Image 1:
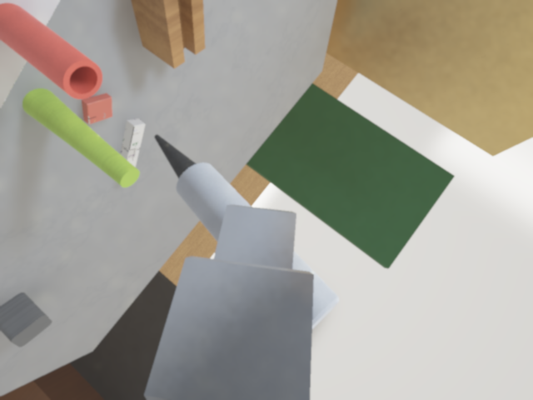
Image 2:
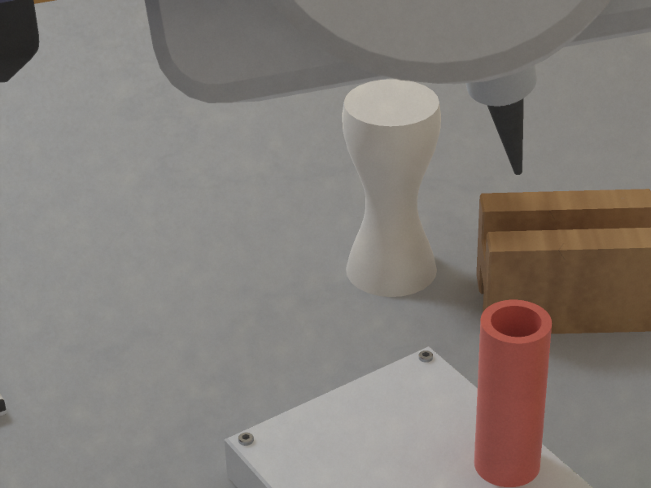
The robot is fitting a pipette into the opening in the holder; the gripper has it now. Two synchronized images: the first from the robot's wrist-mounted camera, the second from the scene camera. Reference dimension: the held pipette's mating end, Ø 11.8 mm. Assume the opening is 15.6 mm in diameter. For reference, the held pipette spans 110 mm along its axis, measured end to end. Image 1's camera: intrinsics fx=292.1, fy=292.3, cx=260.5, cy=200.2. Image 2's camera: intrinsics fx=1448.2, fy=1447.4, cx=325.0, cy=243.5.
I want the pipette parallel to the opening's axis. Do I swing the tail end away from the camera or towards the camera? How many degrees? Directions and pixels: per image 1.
16 degrees away
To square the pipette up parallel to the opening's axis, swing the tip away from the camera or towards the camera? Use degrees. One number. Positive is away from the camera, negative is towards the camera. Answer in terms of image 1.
-16
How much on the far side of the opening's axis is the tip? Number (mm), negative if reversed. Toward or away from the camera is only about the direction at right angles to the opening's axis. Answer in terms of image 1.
-2.3
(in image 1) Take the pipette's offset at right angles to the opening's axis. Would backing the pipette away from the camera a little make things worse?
No
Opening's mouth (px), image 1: (83, 80)
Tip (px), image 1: (156, 136)
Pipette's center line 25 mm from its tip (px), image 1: (183, 166)
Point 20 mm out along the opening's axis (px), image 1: (110, 100)
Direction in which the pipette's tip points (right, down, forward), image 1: [-0.64, -0.63, 0.44]
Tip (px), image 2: (518, 172)
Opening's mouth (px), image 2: (516, 321)
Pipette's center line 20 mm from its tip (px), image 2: (509, 122)
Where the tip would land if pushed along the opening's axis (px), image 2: (509, 322)
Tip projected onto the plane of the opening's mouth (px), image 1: (81, 77)
